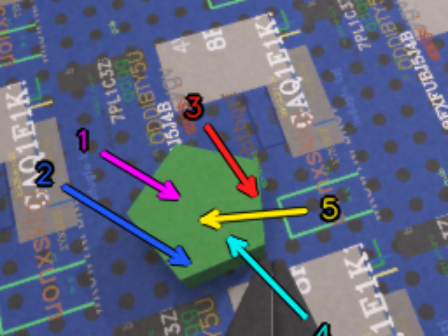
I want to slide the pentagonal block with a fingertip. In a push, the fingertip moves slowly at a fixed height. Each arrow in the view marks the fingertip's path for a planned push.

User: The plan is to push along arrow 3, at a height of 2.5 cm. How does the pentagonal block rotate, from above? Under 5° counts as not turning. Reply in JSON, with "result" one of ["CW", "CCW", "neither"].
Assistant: {"result": "CW"}
